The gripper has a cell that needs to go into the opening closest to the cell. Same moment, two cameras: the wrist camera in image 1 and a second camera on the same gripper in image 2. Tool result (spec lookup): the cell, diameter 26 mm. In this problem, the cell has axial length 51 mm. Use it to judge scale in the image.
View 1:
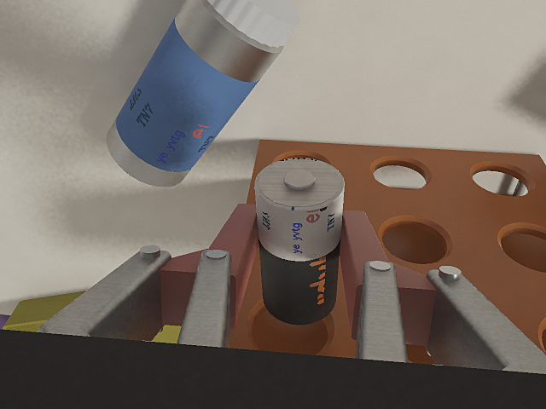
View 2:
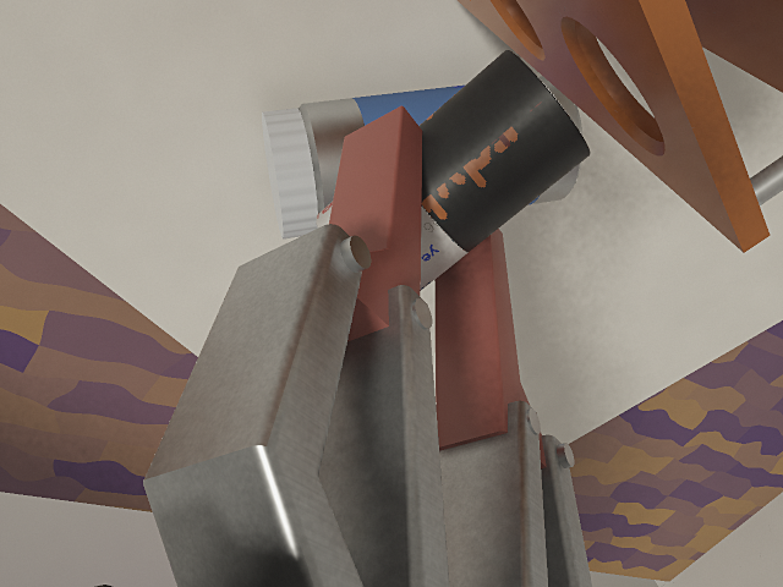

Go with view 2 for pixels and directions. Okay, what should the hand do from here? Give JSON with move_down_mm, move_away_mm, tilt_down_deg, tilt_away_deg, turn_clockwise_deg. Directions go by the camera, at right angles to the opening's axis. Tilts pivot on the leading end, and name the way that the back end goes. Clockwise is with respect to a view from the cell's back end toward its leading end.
{"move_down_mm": 5.1, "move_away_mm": -2.6, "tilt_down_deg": -2, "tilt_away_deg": -1, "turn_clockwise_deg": 0}
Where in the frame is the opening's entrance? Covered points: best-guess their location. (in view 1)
[290, 324]
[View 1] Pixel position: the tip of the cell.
[299, 295]
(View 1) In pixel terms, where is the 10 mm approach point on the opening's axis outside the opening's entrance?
[291, 306]
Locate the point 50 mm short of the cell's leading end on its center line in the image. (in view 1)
[299, 181]
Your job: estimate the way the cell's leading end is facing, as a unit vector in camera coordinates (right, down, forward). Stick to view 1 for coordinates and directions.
[0.03, 0.78, 0.62]
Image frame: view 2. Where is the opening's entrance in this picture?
[611, 88]
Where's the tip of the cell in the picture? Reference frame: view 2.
[549, 102]
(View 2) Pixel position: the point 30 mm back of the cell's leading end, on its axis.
[430, 201]
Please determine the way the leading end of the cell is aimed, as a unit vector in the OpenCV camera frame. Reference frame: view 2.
[0.76, -0.61, -0.23]
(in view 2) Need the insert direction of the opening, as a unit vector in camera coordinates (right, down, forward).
[0.79, -0.58, -0.20]
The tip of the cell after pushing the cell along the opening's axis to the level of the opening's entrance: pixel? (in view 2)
[593, 68]
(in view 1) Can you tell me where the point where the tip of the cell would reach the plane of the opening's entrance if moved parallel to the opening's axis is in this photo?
[298, 314]
